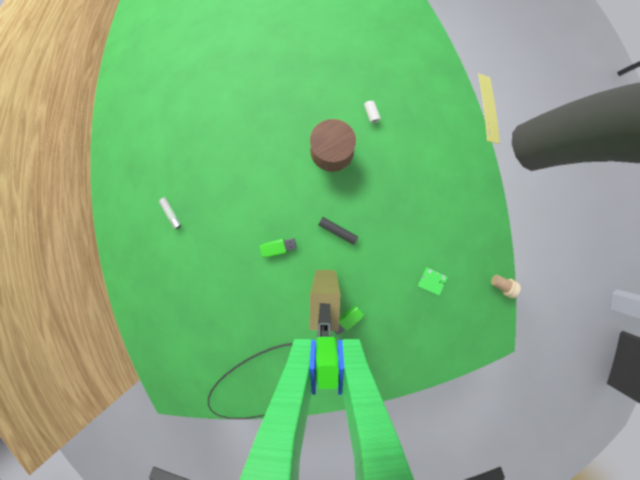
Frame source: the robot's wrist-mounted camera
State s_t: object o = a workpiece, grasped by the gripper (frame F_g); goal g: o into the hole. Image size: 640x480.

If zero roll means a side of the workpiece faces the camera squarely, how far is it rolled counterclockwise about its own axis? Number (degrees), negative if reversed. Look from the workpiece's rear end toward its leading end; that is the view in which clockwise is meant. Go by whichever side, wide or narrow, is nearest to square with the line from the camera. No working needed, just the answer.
-4

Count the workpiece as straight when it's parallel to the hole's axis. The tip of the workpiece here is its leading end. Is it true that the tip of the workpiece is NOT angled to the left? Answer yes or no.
no

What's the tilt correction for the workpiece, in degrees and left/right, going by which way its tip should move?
2° right

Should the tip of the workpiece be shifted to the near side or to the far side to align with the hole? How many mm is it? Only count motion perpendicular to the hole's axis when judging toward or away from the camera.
0 mm

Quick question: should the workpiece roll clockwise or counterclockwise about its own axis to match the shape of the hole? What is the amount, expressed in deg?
2° clockwise

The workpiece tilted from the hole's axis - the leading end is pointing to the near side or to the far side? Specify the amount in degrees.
0°

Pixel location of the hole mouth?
(324, 333)

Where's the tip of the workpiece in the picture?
(325, 339)

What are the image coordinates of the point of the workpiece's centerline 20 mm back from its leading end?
(326, 356)

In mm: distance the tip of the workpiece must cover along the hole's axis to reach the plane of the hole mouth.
8 mm

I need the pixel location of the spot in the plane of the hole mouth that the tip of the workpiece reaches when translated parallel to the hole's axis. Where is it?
(325, 334)
